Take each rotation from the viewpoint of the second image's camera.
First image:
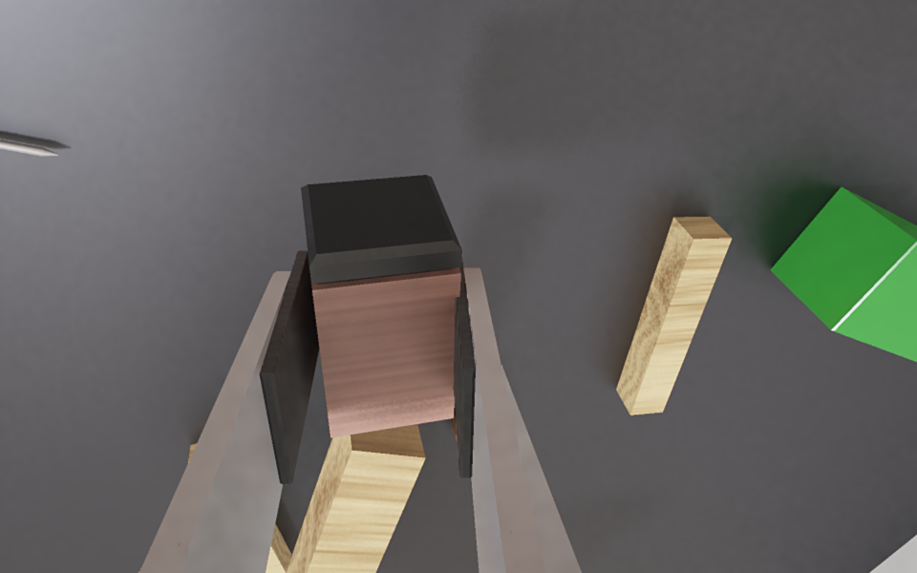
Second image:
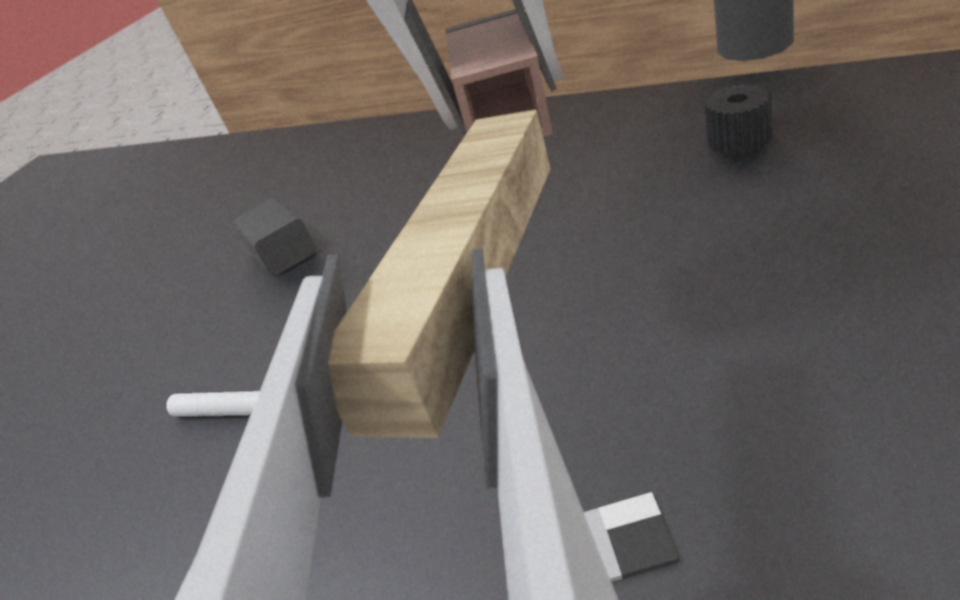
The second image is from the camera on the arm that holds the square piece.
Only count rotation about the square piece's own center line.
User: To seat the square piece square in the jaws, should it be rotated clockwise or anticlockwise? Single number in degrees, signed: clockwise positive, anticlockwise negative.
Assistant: 16
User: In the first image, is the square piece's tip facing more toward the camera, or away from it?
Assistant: Toward
